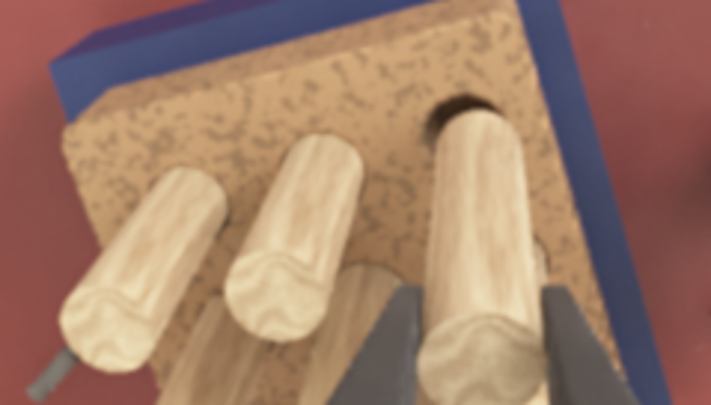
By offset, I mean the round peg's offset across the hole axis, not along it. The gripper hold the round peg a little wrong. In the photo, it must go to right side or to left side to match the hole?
Left side
